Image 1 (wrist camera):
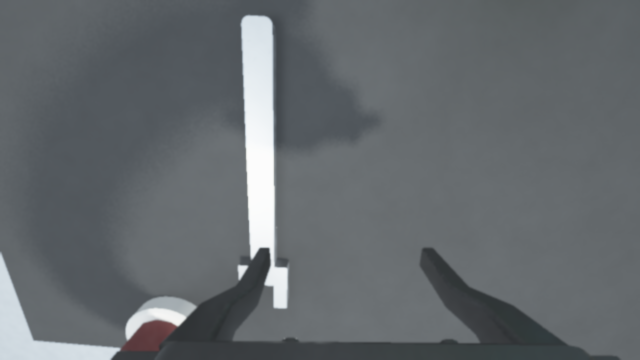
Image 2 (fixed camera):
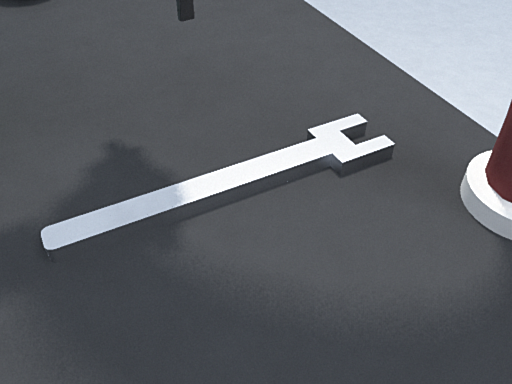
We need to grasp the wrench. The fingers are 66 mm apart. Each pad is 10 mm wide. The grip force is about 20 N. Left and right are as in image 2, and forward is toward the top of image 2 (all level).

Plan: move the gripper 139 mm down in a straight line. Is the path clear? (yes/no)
no
